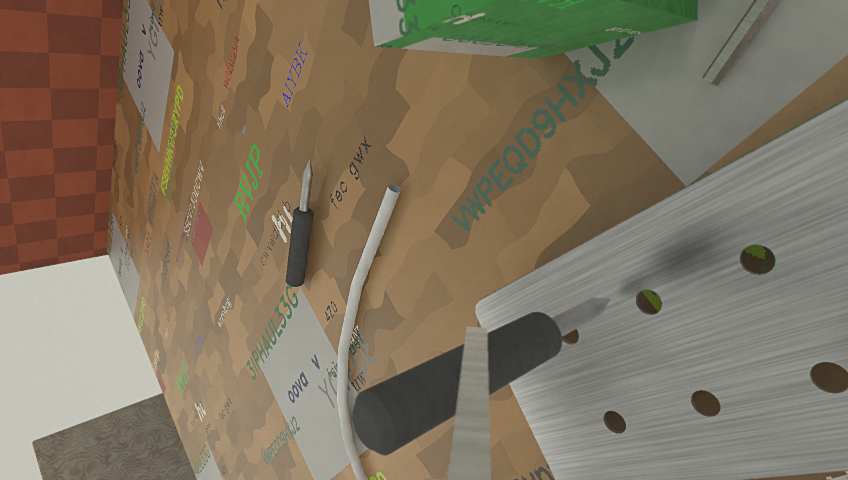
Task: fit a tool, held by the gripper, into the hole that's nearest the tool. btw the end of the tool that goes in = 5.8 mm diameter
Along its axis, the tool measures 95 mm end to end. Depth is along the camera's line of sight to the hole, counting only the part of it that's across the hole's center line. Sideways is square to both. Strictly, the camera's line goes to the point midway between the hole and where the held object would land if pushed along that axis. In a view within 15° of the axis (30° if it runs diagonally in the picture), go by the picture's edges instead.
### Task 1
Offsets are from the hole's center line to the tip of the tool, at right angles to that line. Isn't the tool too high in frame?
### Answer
Yes
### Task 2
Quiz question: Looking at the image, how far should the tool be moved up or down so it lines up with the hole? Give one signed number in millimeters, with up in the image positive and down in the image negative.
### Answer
-6.8 mm
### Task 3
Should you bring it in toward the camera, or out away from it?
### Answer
In toward the camera
